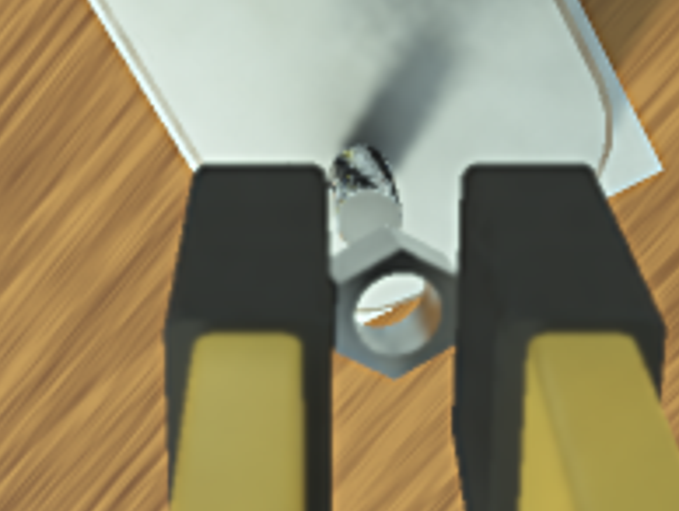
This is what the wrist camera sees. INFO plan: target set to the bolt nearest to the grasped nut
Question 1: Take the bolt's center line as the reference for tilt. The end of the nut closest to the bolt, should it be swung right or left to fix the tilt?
It should be swung right.
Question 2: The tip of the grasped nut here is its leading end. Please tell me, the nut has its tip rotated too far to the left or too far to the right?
Too far to the left.
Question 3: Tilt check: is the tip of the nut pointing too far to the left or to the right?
left
